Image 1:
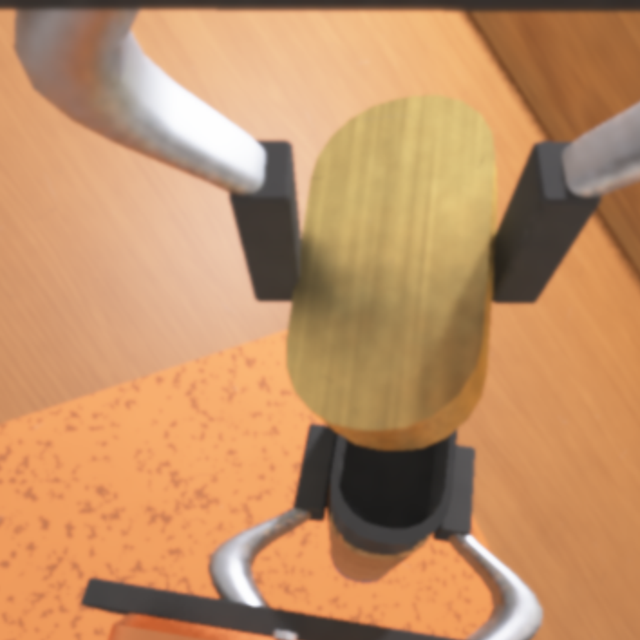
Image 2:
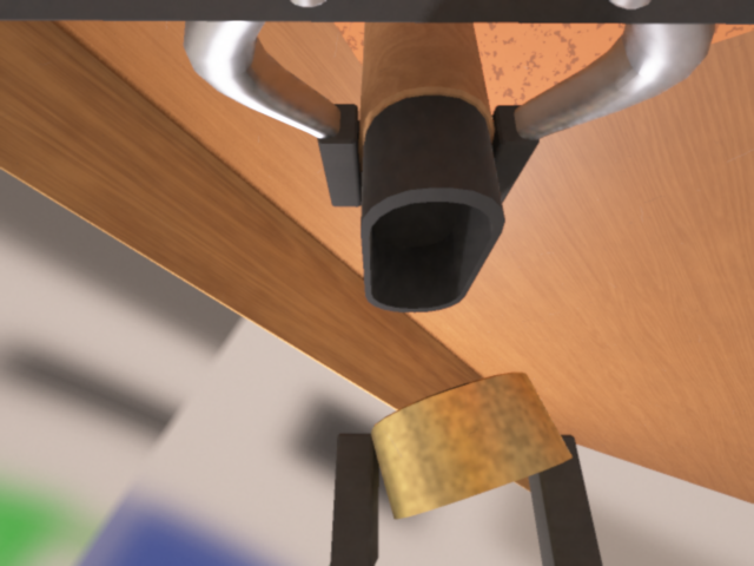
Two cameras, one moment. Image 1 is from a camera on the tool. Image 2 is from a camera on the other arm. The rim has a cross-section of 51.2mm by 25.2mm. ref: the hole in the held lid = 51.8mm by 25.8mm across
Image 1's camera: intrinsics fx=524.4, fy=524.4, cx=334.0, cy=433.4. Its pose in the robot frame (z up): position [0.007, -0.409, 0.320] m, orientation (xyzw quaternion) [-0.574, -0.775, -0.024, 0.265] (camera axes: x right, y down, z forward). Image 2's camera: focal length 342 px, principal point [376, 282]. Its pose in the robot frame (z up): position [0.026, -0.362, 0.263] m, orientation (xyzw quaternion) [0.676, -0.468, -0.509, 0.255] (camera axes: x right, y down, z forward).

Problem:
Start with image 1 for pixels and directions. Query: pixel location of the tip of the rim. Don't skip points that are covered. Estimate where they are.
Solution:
[398, 423]
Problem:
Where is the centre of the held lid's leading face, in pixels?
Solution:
[404, 293]
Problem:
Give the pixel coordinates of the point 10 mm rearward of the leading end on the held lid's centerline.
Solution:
[392, 261]
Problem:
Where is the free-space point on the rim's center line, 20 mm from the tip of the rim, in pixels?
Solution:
[411, 386]
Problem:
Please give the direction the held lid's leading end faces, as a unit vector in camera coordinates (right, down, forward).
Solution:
[0.31, 0.24, 0.92]
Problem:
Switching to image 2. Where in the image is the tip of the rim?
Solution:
[421, 269]
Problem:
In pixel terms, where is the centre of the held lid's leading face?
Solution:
[439, 420]
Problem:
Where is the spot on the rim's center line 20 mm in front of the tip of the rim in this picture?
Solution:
[426, 362]
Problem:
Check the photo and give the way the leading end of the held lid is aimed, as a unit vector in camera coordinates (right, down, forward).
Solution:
[-0.28, -0.81, 0.52]
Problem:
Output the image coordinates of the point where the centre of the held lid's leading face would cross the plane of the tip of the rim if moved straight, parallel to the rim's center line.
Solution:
[431, 293]
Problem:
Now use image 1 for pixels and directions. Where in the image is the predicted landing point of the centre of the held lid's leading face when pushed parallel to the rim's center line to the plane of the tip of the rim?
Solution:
[388, 369]
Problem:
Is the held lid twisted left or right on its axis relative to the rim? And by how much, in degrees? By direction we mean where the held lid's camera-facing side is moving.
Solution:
right, 1 deg
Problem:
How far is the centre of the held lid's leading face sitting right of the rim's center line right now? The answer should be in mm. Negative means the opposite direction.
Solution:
-5
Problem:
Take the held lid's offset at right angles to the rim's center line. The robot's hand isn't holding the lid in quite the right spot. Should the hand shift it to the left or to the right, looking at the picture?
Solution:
It should shift it to the right.
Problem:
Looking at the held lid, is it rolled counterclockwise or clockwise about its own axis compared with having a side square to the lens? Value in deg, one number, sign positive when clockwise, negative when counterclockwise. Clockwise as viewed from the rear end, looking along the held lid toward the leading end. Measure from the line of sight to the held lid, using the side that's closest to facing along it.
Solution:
24
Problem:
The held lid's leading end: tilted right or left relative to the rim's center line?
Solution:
right
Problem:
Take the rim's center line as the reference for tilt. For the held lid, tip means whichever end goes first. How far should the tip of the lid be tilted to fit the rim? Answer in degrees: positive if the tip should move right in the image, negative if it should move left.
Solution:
-16°
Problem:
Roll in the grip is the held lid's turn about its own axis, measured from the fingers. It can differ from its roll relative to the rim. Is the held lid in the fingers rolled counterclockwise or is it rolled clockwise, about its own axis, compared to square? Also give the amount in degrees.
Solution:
clockwise, 7 deg
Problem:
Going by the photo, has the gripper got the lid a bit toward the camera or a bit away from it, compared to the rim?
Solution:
A bit away from the camera, 12 mm.
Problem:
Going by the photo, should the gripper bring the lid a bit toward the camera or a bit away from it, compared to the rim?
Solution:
A bit toward the camera, 12 mm.
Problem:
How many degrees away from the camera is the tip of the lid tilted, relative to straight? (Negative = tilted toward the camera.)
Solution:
9°
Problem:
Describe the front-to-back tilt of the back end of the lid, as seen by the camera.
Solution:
Leaning toward the camera
